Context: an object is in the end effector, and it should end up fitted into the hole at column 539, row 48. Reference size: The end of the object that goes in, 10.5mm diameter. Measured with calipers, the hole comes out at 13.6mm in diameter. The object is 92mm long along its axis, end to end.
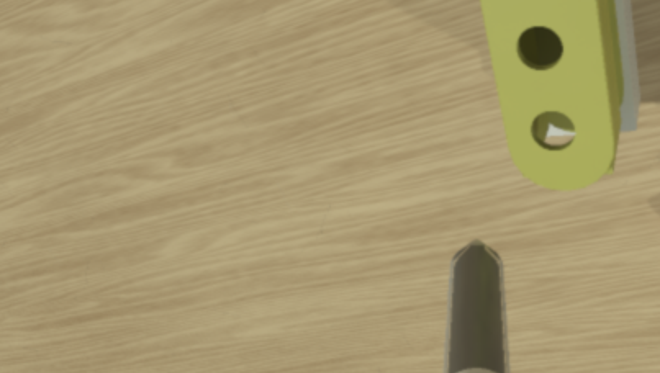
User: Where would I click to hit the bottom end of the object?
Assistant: [476, 244]
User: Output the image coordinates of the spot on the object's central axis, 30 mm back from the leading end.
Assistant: [476, 333]
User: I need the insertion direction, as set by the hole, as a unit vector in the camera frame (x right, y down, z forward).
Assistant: [0.25, -0.46, 0.85]
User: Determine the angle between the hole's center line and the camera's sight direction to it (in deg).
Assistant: 23°
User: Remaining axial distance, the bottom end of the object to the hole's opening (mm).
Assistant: 77.5 mm
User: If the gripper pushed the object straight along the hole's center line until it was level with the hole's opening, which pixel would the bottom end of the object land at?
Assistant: [538, 93]
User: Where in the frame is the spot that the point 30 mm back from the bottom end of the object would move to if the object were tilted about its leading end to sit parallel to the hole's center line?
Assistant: [434, 346]
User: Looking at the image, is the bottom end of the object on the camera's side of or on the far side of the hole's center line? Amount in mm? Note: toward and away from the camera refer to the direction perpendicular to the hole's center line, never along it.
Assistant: Far side, 13.1 mm
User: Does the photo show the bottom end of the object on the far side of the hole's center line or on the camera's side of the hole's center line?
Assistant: Far side
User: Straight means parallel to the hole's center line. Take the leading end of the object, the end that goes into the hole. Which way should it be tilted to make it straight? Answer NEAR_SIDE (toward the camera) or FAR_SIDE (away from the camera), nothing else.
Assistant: NEAR_SIDE
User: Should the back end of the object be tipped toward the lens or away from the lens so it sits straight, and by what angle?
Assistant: Away from the lens, 11°
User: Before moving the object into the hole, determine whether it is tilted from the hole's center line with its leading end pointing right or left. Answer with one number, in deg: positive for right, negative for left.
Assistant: -11
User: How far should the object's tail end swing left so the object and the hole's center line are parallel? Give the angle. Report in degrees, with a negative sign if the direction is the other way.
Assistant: 11
